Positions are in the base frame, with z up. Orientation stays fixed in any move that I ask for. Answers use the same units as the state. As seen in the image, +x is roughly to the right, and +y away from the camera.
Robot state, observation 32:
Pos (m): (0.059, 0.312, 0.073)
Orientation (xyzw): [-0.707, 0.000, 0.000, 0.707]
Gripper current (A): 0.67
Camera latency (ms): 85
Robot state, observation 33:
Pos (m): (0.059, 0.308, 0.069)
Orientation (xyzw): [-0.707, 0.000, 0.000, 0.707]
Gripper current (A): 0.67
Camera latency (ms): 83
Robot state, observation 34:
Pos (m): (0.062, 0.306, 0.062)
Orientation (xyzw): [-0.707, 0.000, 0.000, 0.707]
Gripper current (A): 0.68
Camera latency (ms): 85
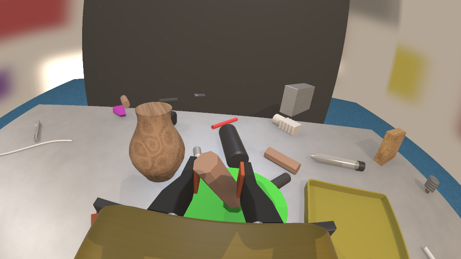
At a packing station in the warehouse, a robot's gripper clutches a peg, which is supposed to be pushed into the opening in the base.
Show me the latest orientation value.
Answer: [-0.707, 0.000, 0.000, 0.707]
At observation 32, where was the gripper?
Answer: (0.059, 0.312, 0.073)
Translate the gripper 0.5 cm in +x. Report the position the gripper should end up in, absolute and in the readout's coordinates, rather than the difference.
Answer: (0.067, 0.306, 0.062)
